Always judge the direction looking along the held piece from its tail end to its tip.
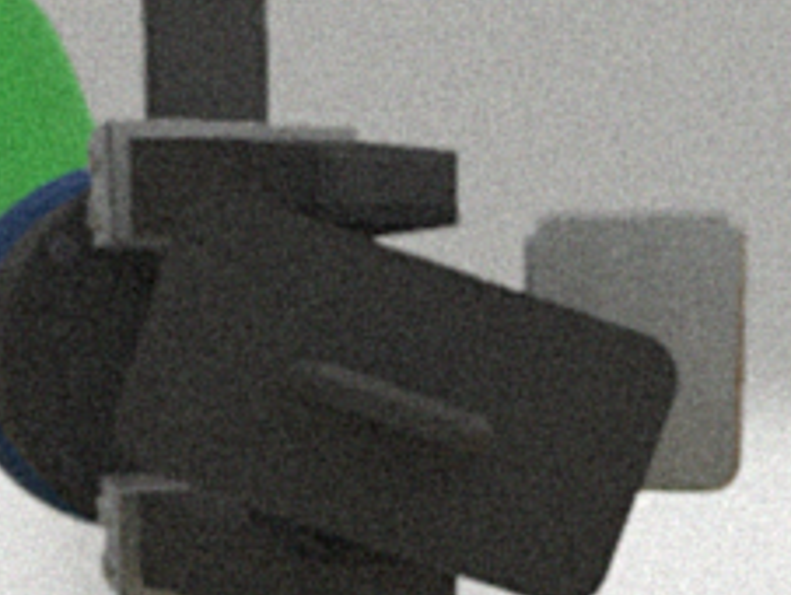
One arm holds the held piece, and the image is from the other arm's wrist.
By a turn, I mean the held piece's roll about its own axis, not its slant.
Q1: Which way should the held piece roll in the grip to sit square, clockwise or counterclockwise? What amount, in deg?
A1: 19 deg clockwise
